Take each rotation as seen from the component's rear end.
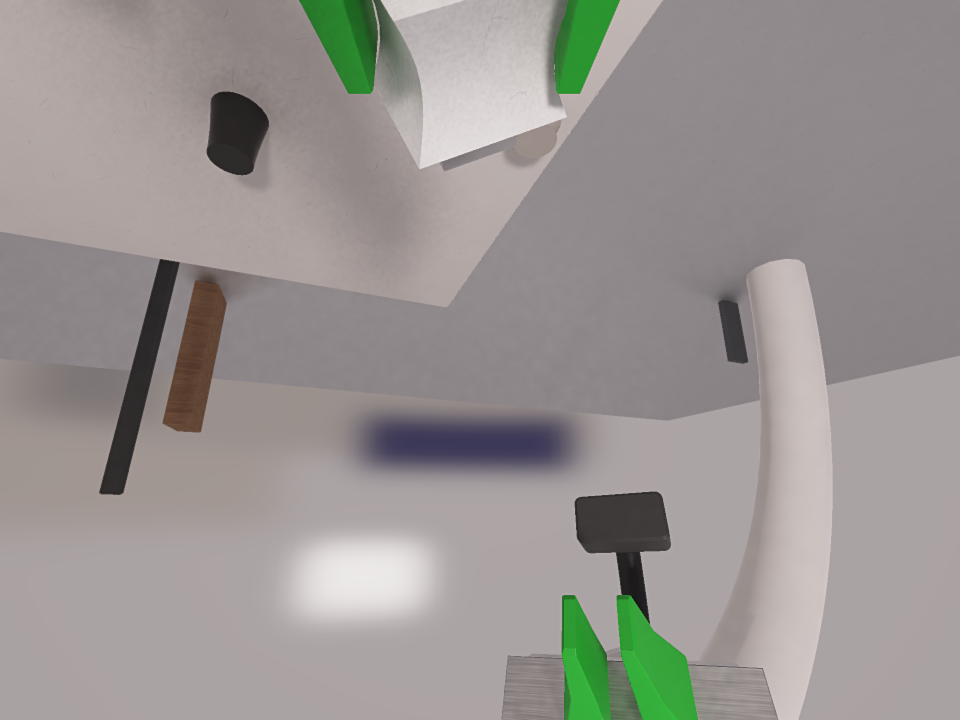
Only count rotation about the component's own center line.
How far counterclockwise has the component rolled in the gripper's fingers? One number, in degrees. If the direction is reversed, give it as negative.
25

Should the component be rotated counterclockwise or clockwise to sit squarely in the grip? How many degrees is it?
25° clockwise
